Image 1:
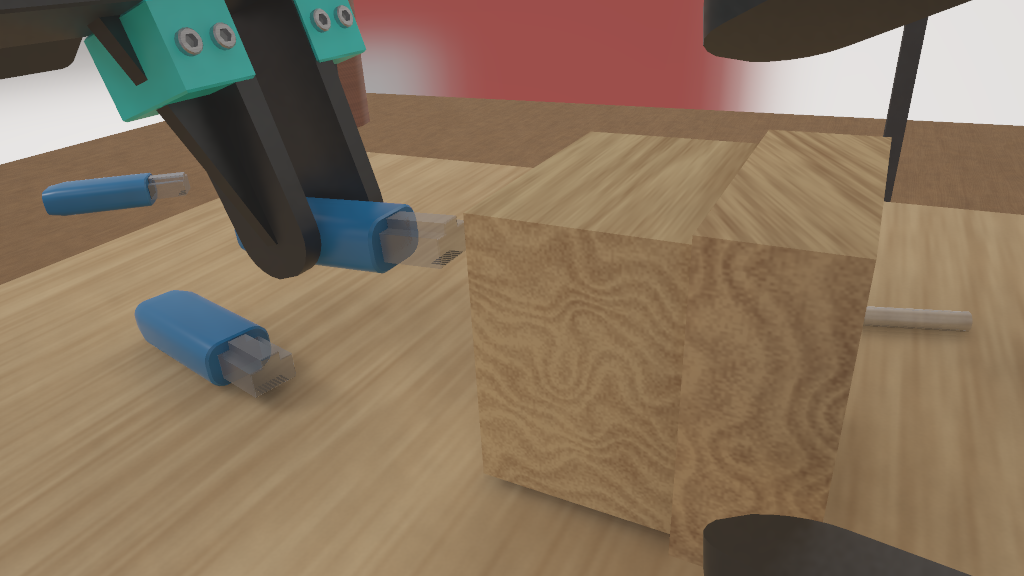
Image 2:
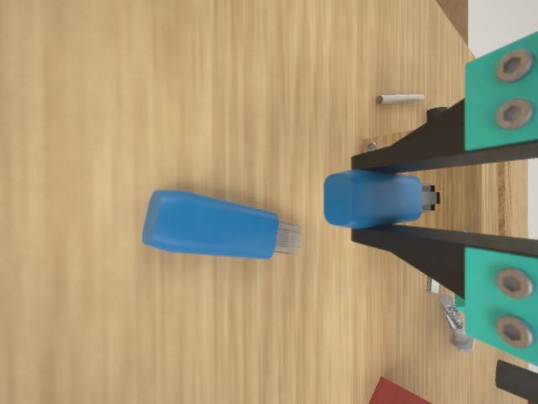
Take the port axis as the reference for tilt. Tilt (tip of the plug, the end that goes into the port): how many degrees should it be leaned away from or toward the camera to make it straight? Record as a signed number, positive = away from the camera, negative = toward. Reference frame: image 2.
3°
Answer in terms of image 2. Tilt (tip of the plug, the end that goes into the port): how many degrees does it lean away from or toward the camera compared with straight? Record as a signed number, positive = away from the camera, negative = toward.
-3°
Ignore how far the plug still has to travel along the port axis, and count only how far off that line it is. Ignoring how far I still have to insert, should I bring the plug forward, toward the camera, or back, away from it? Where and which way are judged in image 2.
I should bring it back.
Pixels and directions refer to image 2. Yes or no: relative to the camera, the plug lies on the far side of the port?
No
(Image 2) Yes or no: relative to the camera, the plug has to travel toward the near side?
No
